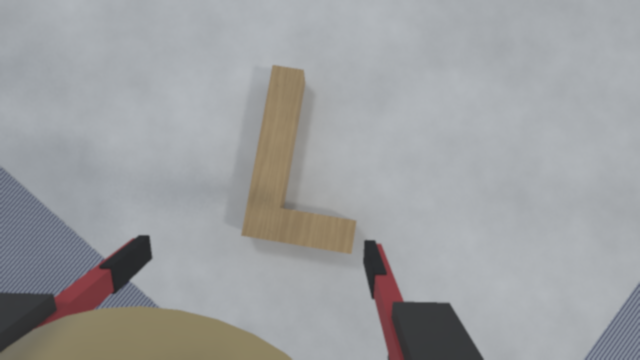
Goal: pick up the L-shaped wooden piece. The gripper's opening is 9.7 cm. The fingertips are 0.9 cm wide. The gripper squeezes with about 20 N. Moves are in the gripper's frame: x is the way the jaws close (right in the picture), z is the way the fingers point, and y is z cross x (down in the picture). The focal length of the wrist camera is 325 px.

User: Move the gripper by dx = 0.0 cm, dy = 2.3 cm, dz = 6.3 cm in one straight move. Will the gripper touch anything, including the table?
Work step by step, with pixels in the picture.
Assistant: Path of the gripper's tip: (257, 249) to (276, 237)
Height above the table: 10.4 cm to 3.7 cm
Nothing is in the way.
Answer: No

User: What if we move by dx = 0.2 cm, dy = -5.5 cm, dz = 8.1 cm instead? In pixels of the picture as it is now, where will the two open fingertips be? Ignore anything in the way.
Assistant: (208, 114) and (355, 117)

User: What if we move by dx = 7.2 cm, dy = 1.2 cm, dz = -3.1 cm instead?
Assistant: (304, 319) and (564, 325)

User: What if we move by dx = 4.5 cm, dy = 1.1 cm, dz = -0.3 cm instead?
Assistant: (250, 273) and (461, 277)

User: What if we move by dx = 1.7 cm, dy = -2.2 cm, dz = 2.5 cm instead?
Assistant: (204, 187) and (393, 191)

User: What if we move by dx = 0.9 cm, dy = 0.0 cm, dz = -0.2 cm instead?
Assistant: (169, 249) and (383, 253)

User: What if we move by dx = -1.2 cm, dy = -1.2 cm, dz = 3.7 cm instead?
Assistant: (160, 195) and (334, 199)

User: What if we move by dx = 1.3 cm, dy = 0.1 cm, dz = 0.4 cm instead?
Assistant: (184, 246) and (391, 250)

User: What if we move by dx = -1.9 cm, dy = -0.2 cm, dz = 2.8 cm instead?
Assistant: (141, 219) and (321, 223)
